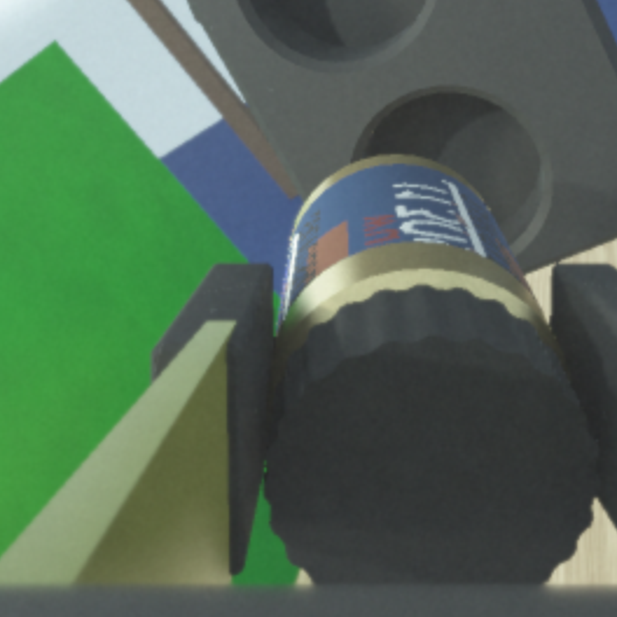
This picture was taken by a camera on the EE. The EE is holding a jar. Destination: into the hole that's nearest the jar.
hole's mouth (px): (448, 184)
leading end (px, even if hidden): (393, 250)
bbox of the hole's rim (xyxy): [358, 94, 543, 267]
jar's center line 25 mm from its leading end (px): (403, 314)
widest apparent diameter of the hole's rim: 186 px
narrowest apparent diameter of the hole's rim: 172 px
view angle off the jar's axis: 22 degrees
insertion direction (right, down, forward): [0.19, -0.35, 0.92]
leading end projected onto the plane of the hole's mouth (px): (412, 191)
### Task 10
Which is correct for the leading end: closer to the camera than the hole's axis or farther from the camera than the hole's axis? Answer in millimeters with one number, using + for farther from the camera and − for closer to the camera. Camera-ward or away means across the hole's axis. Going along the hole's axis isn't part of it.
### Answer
3.5
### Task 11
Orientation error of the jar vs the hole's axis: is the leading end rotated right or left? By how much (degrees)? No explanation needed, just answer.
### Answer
10 degrees left
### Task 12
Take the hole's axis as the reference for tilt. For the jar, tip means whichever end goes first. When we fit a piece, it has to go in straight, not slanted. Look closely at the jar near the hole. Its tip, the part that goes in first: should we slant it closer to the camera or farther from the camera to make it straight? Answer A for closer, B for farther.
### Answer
A
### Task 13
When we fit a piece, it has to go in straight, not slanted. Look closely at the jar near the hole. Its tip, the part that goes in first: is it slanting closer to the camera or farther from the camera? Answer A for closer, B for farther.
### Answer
B
